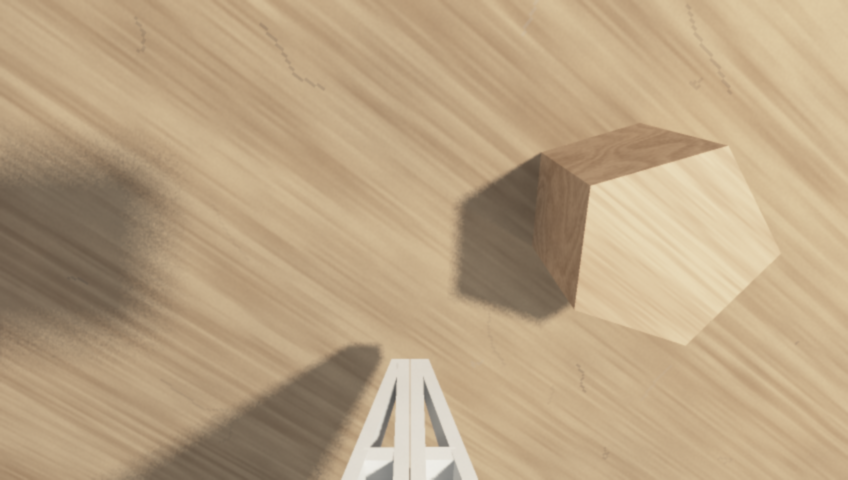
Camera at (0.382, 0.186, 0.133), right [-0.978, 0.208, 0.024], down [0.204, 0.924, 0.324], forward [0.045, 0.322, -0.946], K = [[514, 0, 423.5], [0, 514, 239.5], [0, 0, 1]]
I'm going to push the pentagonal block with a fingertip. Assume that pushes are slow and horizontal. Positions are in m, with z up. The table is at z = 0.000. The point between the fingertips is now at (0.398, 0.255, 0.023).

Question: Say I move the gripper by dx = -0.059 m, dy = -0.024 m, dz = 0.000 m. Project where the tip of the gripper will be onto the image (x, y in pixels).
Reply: (637, 227)

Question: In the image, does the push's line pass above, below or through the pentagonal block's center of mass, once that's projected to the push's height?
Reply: Through it

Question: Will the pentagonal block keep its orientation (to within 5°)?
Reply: Yes.

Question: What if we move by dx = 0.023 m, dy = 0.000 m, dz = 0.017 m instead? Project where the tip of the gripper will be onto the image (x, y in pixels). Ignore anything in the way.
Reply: (308, 429)

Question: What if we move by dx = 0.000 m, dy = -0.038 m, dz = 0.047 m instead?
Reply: (350, 327)
